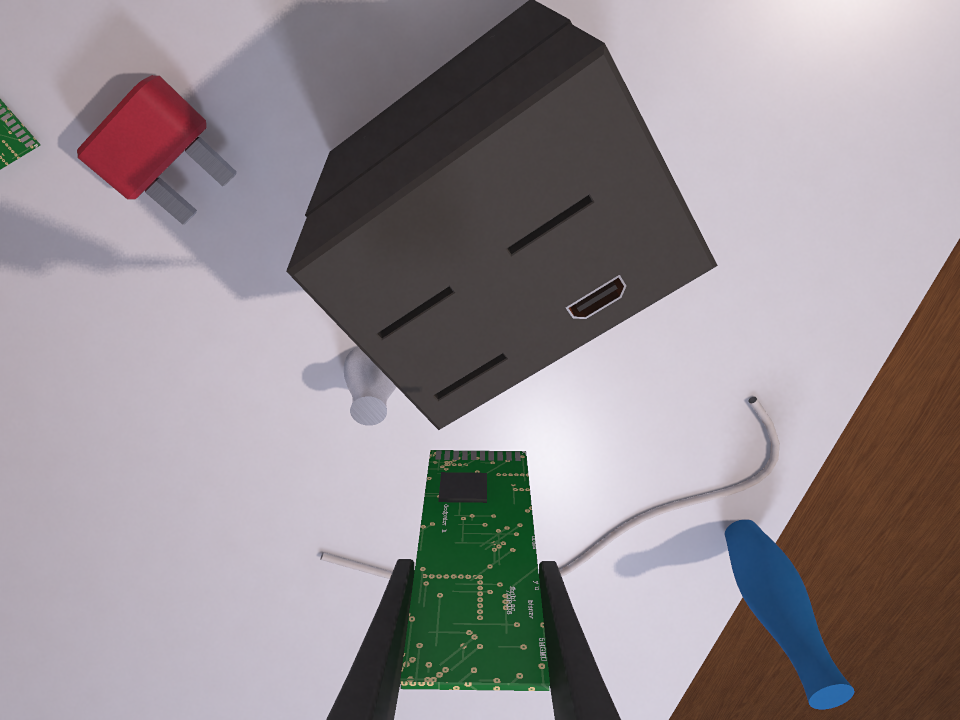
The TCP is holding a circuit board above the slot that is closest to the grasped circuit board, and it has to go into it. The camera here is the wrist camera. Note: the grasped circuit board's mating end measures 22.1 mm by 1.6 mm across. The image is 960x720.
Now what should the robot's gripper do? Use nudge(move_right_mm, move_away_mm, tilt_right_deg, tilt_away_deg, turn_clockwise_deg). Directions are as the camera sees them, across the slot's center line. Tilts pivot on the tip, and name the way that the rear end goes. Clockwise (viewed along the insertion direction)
nudge(0.2, -0.9, 4, 7, -35)
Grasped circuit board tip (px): [478, 452]
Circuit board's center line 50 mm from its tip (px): [475, 630]
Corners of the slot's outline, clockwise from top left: [433, 395], [502, 353], [506, 358], [438, 400]
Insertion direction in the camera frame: [-0.08, -0.55, 0.83]
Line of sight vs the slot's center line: 35°
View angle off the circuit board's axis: 35°
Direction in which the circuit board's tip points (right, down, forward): [0.01, -0.45, 0.89]
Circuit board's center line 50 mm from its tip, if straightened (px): [502, 653]
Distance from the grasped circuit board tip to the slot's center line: 1 mm
